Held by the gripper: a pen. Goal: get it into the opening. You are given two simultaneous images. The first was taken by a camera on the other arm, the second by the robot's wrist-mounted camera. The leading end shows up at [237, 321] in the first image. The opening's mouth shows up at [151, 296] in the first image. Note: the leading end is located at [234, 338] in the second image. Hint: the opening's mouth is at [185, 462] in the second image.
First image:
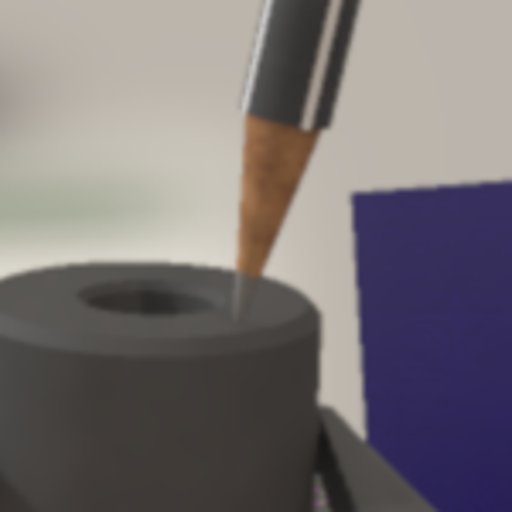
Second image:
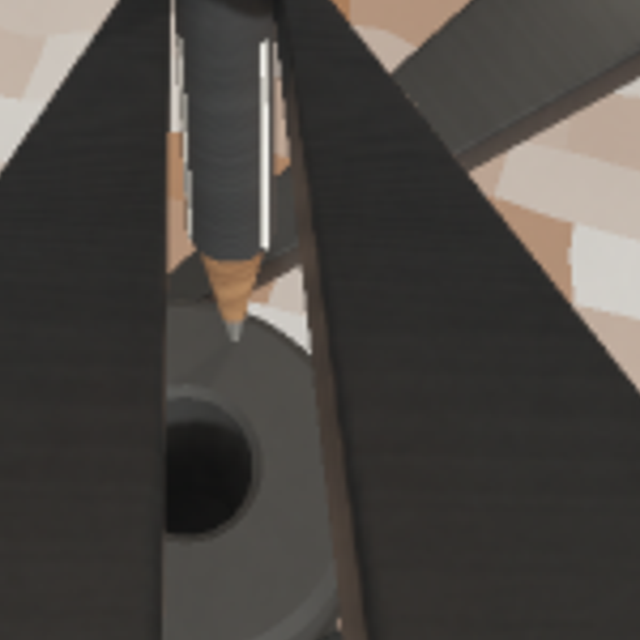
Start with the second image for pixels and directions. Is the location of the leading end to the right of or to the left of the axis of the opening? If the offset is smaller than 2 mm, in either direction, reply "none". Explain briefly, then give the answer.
Leading end at [234, 338], opening at [185, 462]
Gap along the axis ≈ 0.5 mm
Pushed straight in, it lands at [234, 339]
Its miss has a component of 50.6 px to the right
Scale that way ≈ 7.93 px/mm
Offset = 50.6 / 7.93 = 6.4 mm
=> right
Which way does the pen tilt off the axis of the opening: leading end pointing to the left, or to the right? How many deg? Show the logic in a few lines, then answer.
Leading end at [234, 338]
50 mm back along its center line: [226, 92]
If it were straight, that would be at [236, 171]
The difference has a component of 8.1 px to the left
At about 9.19 px/mm, that's 8.1 / 9.19 = 0.9 mm
Its back end leans asin(0.9 / 50) = 1° that way, so its leading end points to the right
=> 1° right
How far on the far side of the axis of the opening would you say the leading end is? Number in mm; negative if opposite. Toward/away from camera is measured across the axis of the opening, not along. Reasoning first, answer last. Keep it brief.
The second image: leading end at [234, 338], opening at [185, 462]
The first image: leading end at [237, 321], opening at [151, 296]
Let g be the gap along the axis, d the offset away from the second image's camera, and s the offset to the right in the second image
s ≈ 6.4 mm
In the second image it looks 14.5 mm out along the axis: 0.28 g + 0.96 d - 0.04 s = 14.5
In the first image it looks -2.6 mm out along the axis: 0.97 g - 0.11 d - 0.2 s = -2.6
Solving: g = 0.4 mm, d = 15.3 mm
=> +15.3
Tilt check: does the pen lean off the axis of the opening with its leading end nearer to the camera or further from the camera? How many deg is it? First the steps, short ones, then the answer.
If it were straight, the pen would be seen about 20° from end-on
It's seen about 31° from end-on
Its back end leans 31 - 20 = 11° further from the camera, so its leading end points nearer to the camera
=> 11° nearer
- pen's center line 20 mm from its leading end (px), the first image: [275, 158]
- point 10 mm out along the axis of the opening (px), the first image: [152, 219]
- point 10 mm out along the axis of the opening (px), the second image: [184, 436]
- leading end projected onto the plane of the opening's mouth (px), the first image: [237, 325]
